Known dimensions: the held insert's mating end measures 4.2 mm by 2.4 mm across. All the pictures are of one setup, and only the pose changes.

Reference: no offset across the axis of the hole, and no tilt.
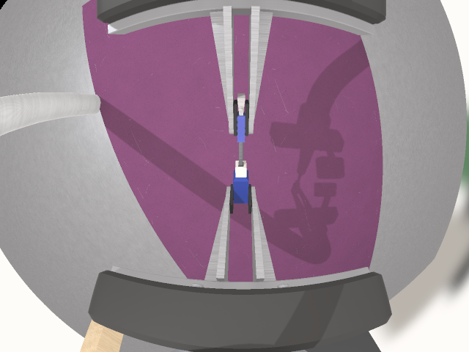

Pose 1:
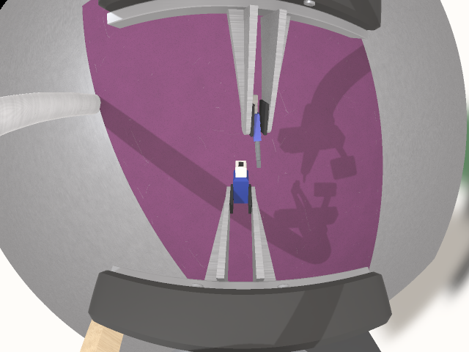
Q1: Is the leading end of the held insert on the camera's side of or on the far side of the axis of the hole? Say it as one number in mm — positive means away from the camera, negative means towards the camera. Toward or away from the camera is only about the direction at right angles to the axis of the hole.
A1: -2.7
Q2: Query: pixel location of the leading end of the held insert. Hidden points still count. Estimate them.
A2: [258, 166]
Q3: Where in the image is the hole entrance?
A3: [241, 164]
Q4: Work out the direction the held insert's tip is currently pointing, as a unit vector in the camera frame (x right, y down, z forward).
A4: [0.10, 0.87, 0.48]

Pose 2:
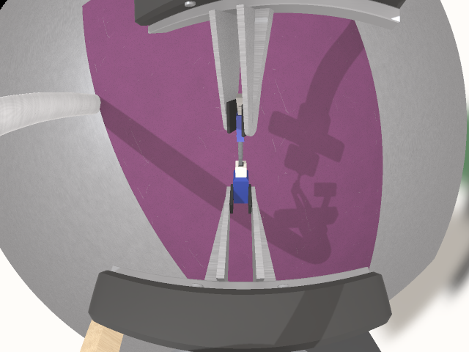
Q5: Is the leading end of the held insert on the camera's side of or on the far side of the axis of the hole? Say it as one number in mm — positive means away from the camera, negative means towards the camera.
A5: 0.2
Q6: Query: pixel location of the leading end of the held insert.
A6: [240, 163]
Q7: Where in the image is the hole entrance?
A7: [241, 164]
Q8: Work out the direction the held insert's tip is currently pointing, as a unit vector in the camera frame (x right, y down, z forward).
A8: [0.01, 0.78, 0.62]

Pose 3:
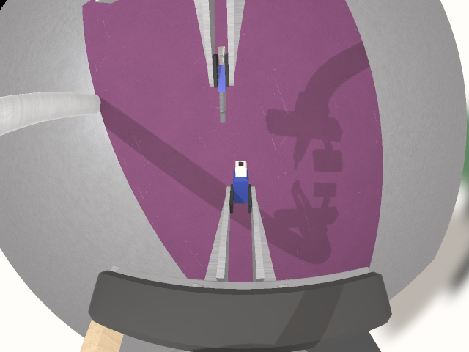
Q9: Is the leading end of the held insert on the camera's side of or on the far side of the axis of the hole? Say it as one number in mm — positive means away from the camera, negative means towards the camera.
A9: 4.6
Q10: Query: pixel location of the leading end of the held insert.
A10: [222, 122]
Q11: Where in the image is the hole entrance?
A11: [241, 164]
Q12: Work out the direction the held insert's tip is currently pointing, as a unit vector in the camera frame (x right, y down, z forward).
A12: [0.00, 0.89, 0.46]

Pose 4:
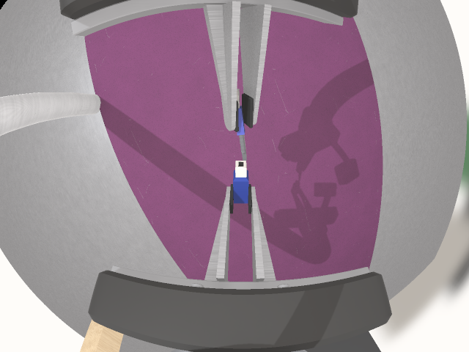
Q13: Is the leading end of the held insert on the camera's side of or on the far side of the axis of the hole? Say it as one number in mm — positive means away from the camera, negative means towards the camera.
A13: 1.3
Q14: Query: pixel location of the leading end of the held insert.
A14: [244, 159]
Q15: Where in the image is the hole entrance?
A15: [241, 164]
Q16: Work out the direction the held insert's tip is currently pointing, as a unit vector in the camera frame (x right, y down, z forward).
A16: [0.13, 0.83, 0.54]

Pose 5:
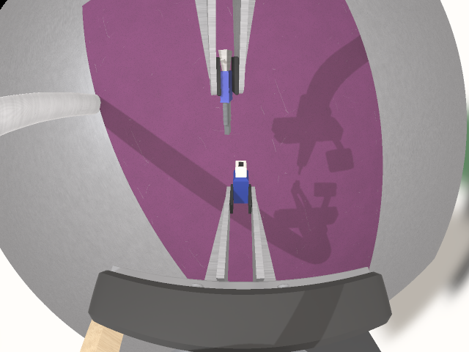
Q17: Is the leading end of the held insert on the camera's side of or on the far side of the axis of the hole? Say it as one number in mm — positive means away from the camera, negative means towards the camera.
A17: -6.4
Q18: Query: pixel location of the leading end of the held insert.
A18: [227, 133]
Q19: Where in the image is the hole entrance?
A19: [241, 164]
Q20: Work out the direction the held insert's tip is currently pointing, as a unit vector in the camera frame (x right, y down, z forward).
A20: [0.00, 0.80, 0.60]

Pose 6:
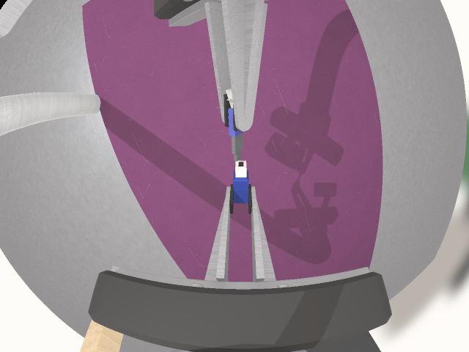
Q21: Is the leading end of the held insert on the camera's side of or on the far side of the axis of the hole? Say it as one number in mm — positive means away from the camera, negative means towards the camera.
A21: -1.9
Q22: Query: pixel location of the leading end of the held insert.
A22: [237, 159]
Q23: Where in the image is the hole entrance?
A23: [241, 164]
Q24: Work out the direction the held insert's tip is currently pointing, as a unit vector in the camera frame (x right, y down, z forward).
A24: [0.01, 0.76, 0.65]

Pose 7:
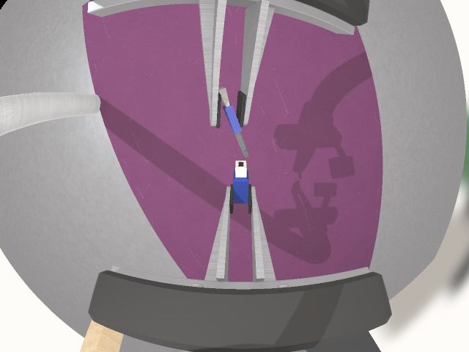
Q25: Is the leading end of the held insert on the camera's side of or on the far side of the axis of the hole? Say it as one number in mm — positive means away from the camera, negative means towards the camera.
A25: -0.2
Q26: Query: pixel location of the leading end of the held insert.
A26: [246, 155]
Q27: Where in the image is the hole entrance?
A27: [241, 164]
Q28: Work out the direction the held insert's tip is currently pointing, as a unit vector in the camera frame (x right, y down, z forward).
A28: [0.33, 0.76, 0.55]
